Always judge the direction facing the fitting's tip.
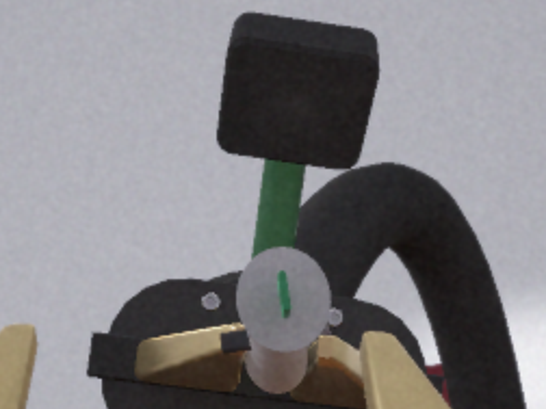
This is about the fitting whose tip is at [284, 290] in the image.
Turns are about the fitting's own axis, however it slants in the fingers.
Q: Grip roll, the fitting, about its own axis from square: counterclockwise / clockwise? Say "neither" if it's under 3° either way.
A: Counterclockwise
